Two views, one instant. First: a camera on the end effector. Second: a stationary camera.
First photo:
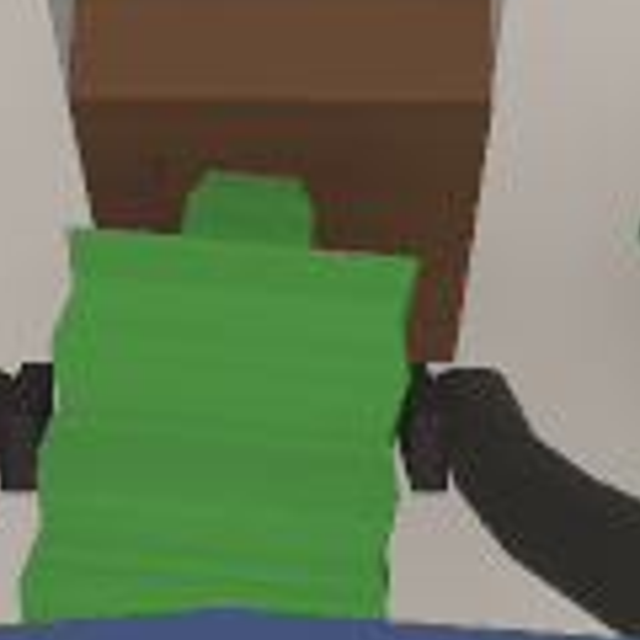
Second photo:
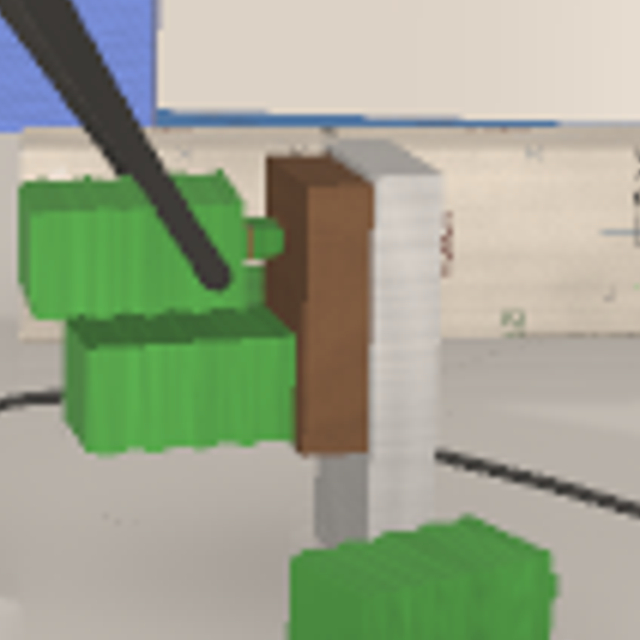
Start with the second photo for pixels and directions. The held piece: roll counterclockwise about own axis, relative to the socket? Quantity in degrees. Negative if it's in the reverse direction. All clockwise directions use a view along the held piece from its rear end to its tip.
-2

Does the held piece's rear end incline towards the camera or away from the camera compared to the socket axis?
away

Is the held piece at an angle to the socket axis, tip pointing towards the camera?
yes

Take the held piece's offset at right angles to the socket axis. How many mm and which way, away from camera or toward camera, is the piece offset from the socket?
1 mm toward the camera.

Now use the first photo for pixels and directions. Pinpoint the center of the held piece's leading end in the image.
[253, 185]

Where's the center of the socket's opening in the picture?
[231, 179]

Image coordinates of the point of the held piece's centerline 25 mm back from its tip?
[214, 541]

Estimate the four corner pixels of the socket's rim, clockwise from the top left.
[157, 158], [302, 159], [302, 198], [162, 197]

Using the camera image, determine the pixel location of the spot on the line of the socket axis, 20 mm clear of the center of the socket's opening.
[224, 459]

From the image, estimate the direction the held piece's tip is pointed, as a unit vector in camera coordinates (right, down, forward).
[0.10, -0.94, 0.33]

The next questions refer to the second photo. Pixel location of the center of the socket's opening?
[279, 233]

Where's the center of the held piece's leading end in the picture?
[279, 236]

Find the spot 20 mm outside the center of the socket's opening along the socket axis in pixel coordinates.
[164, 239]

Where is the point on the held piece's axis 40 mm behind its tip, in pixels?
[42, 248]

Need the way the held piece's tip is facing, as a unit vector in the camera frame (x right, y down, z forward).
[0.97, -0.02, 0.24]

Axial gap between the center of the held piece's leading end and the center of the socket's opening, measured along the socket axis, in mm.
0 mm

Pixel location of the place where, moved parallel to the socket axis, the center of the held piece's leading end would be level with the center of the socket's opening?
[282, 235]

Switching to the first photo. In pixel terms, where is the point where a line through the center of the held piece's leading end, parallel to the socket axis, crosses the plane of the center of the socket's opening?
[253, 179]
